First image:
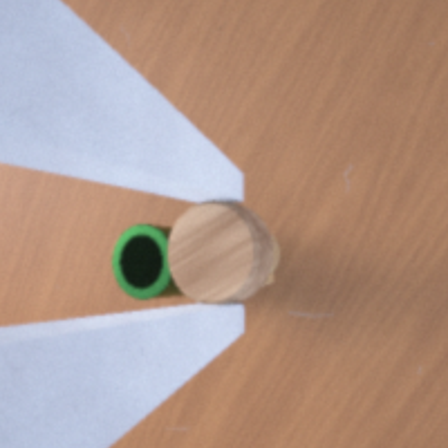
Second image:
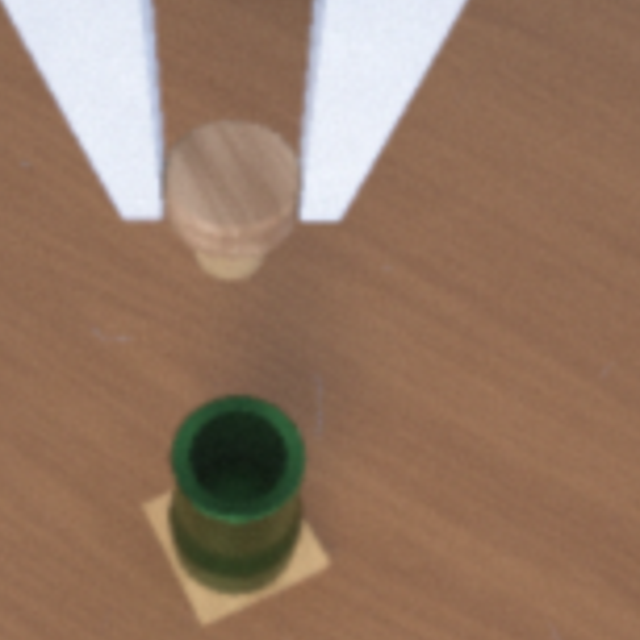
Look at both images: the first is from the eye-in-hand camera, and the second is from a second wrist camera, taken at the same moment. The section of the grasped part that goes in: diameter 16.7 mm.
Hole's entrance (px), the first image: (140, 261)
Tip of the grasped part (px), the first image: (257, 253)
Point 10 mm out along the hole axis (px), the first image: (120, 261)
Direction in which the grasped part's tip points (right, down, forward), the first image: [0.37, -0.02, 0.93]
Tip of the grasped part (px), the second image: (229, 249)
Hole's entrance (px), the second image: (238, 455)
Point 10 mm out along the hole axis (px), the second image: (239, 435)
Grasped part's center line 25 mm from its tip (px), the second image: (232, 173)
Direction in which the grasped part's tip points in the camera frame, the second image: [-0.02, 0.54, 0.84]
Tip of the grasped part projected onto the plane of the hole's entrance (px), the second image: (229, 256)
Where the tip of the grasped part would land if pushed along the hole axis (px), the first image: (261, 253)
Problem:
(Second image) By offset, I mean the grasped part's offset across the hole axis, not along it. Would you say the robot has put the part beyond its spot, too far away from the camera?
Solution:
Yes
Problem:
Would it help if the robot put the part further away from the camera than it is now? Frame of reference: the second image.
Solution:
No
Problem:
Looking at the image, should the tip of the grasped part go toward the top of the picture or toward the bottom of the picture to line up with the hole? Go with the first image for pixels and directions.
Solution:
Down
